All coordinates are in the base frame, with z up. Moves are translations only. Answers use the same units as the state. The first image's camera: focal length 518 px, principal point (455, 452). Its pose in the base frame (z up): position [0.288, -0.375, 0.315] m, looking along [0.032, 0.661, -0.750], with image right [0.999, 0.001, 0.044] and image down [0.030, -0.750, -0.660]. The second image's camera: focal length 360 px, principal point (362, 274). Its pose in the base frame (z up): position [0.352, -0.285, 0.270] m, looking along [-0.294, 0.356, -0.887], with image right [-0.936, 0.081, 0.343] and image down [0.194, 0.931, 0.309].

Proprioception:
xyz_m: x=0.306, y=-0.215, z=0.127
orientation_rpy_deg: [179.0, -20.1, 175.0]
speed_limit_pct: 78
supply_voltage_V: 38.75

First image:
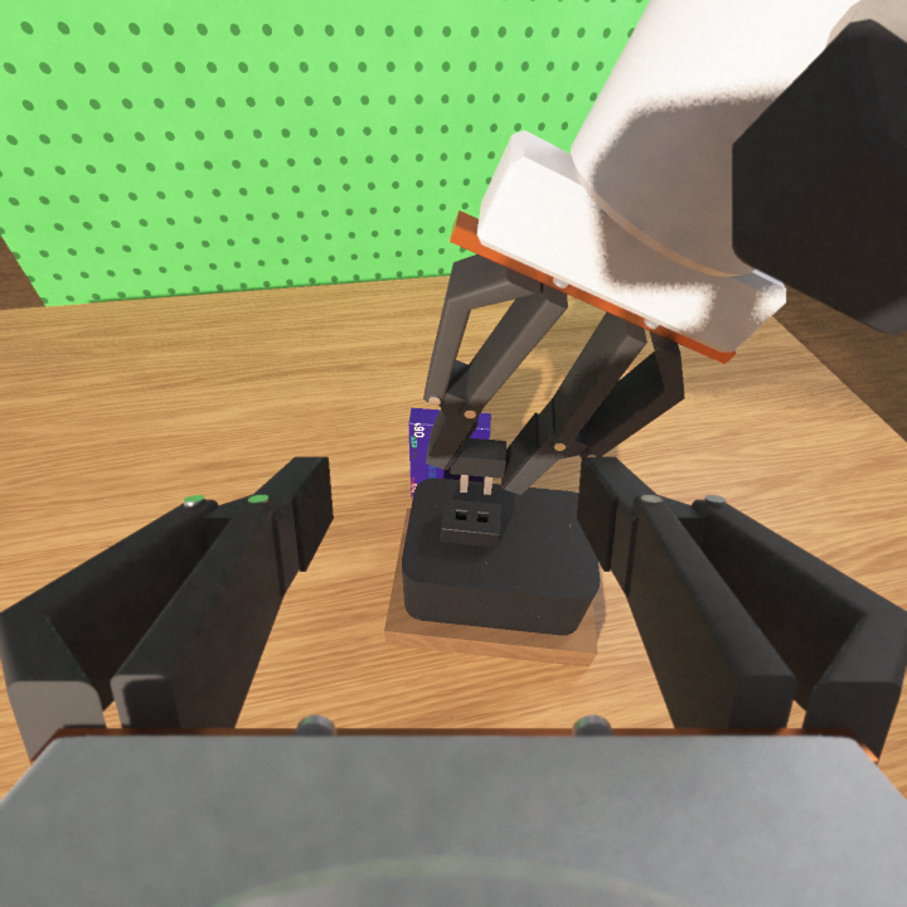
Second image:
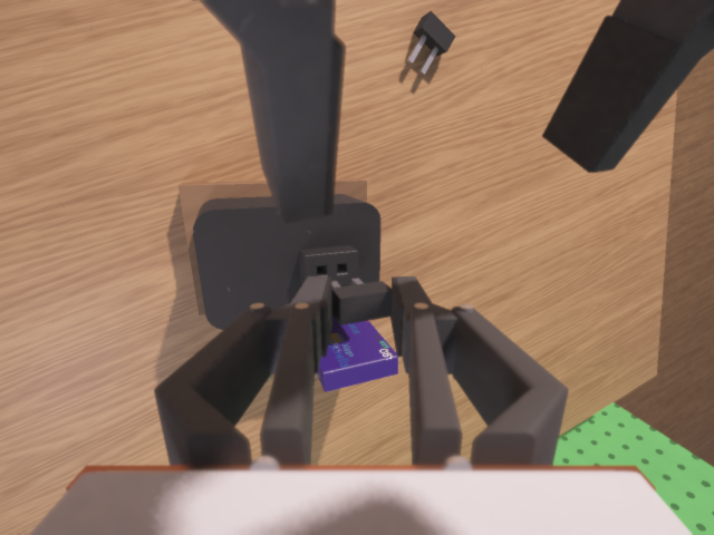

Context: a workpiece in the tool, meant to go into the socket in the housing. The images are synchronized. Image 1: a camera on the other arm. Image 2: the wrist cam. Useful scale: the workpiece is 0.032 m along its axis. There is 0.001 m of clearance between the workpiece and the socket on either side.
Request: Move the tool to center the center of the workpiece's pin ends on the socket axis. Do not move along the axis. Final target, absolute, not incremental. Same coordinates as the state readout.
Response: x=0.306, y=-0.215, z=0.127
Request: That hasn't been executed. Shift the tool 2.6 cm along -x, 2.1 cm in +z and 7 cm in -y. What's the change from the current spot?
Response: x=-0.026, y=-0.070, z=0.021
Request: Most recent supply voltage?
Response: 38.75 V
